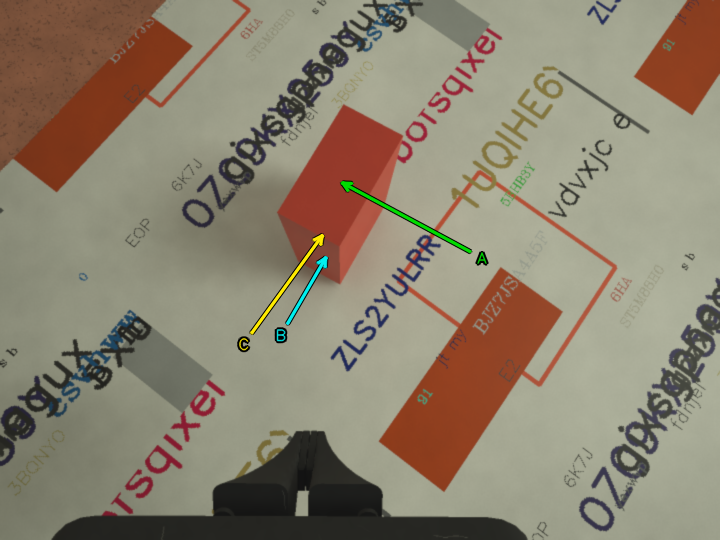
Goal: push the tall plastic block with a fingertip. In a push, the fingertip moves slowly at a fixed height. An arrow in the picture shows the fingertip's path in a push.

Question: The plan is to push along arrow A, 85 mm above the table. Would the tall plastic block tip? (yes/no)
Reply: yes
